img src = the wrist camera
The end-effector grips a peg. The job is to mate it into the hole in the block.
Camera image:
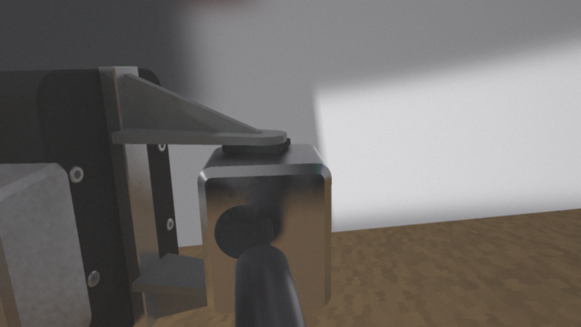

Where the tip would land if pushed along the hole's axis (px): [262, 245]
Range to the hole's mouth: 10.2 cm
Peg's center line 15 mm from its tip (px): [267, 305]
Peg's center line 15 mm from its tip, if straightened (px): [261, 306]

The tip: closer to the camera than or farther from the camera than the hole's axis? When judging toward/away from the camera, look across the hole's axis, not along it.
Farther

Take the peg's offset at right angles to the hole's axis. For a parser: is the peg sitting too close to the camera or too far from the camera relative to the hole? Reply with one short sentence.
It is too far from the camera.
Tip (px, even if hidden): [261, 267]
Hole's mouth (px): [244, 232]
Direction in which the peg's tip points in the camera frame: [-0.14, -0.24, 0.96]
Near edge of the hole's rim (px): [245, 205]
